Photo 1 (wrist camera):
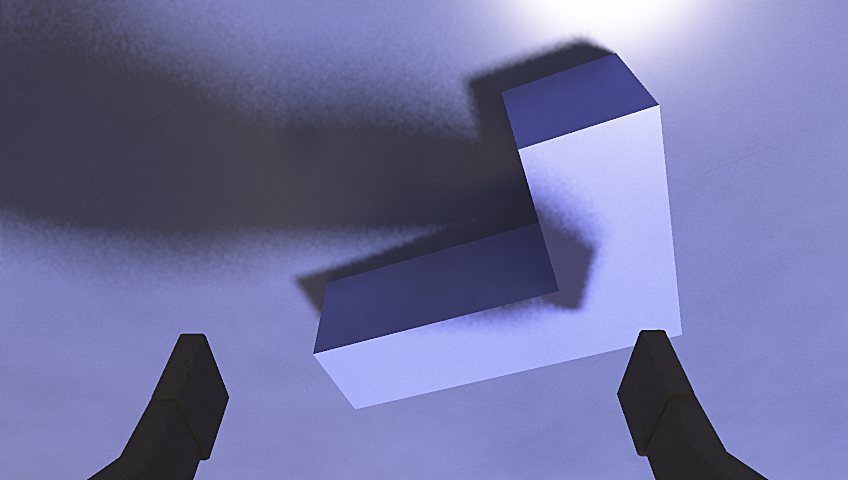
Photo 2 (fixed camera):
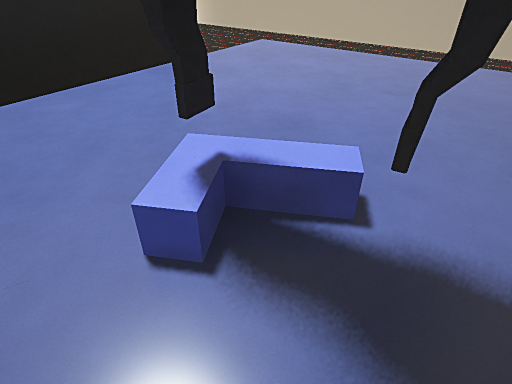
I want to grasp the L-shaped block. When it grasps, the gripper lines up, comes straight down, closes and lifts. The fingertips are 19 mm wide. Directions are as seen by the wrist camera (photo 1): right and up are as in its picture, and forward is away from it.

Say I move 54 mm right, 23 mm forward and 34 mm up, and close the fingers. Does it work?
Yes
